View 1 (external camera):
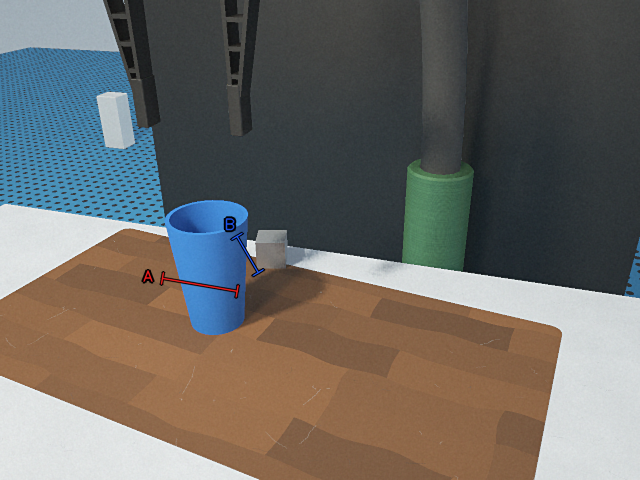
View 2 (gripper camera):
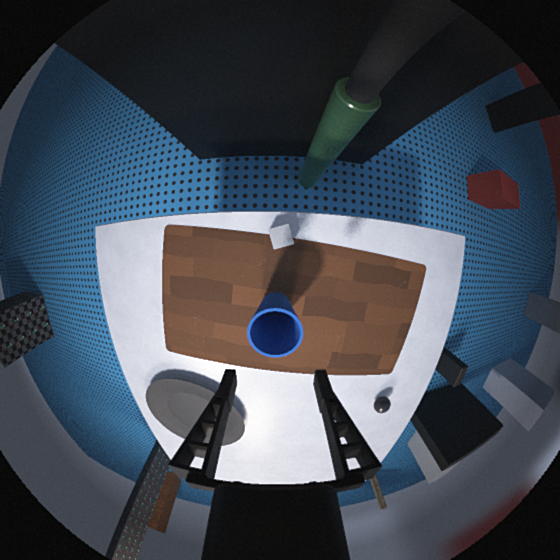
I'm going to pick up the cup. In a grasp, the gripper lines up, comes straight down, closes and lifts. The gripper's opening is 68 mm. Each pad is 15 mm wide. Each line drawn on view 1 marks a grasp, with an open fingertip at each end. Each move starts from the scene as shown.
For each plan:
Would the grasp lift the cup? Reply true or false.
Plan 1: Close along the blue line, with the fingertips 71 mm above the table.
false
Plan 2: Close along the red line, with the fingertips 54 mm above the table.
false
